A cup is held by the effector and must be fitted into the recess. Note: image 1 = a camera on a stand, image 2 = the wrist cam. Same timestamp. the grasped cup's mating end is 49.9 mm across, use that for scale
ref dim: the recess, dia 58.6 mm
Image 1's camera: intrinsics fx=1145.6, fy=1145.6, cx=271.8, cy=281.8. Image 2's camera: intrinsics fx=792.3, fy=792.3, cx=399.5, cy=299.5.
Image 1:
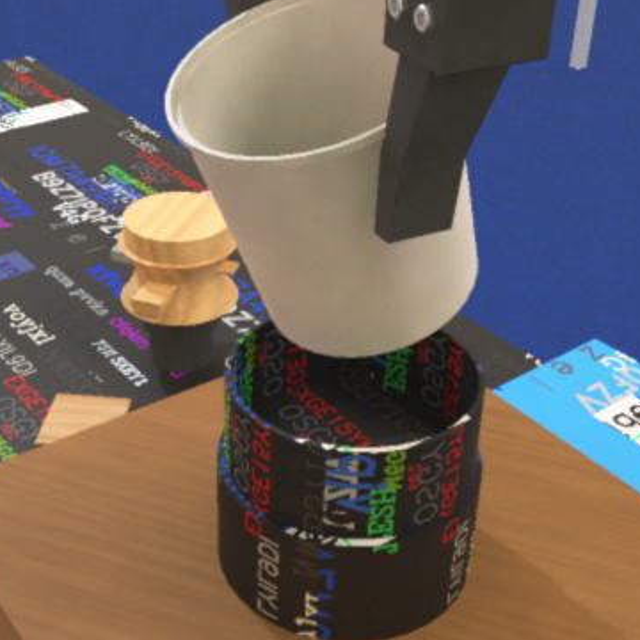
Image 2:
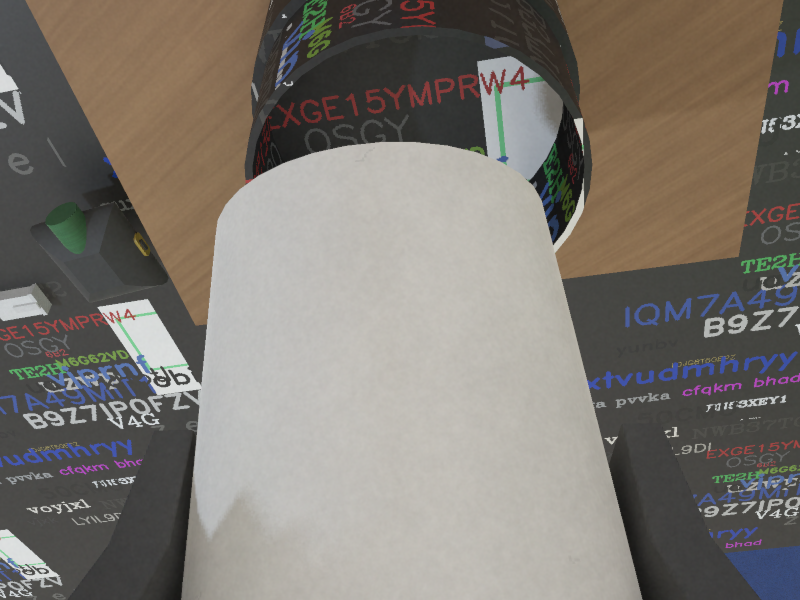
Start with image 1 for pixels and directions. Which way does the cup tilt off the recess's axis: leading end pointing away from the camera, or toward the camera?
away

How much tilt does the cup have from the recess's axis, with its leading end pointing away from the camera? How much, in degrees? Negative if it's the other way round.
14.4

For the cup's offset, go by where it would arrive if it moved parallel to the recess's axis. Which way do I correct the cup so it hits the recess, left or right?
left

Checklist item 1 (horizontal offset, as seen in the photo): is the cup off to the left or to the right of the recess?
Right

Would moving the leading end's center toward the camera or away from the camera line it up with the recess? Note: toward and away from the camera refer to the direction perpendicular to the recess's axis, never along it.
toward

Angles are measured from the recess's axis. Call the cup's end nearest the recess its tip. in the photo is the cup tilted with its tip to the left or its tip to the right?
right

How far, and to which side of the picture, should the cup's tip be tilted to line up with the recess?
14.9° to the left
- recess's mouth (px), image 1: (354, 370)
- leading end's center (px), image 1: (370, 277)
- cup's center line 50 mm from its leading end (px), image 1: (319, 103)
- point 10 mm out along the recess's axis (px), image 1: (356, 334)
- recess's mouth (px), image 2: (418, 189)
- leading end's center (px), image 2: (381, 238)
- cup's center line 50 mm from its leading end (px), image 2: (408, 580)
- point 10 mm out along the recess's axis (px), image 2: (419, 225)
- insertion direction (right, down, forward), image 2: [-0.01, -0.71, 0.71]
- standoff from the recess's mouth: 21 mm
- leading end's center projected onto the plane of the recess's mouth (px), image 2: (382, 160)
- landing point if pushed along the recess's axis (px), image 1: (364, 351)
